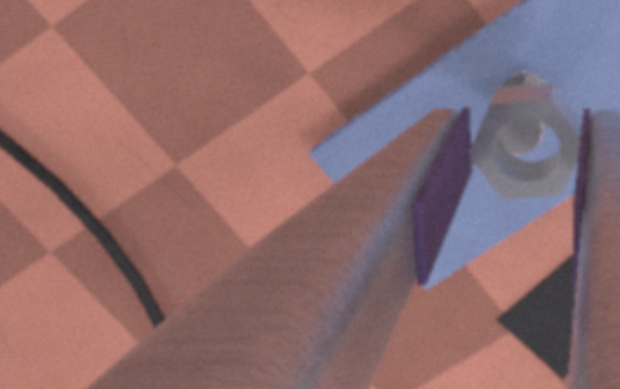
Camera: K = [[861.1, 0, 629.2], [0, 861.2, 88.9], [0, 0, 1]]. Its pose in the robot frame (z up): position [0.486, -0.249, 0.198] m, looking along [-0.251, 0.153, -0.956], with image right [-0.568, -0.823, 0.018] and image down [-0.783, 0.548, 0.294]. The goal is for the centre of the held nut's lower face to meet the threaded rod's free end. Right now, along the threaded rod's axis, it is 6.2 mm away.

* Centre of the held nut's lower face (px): [531, 131]
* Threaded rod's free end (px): [515, 129]
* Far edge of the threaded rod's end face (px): [508, 154]
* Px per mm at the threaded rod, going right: 4.9
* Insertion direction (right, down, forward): [-0.02, -0.29, 0.96]
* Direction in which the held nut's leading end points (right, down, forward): [-0.01, -0.30, 0.95]
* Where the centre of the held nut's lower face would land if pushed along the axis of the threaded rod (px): [534, 121]
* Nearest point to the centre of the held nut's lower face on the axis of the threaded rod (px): [511, 140]
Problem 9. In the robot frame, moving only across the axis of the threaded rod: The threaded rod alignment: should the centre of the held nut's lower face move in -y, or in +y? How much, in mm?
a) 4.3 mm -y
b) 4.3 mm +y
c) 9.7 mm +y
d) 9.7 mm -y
b
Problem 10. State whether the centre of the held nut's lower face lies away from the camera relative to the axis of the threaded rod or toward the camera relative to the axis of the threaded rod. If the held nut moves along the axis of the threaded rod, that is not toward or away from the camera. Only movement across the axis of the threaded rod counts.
Toward
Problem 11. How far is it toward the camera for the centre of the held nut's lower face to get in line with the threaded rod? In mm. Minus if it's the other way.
-3.0
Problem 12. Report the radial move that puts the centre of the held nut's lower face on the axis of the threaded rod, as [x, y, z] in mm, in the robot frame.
[0.7, 4.3, 0.0]
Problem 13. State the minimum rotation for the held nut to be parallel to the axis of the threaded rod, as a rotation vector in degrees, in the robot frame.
[0, 0, 0]
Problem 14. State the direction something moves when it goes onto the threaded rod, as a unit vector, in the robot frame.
[0.00, 0.00, -1.00]
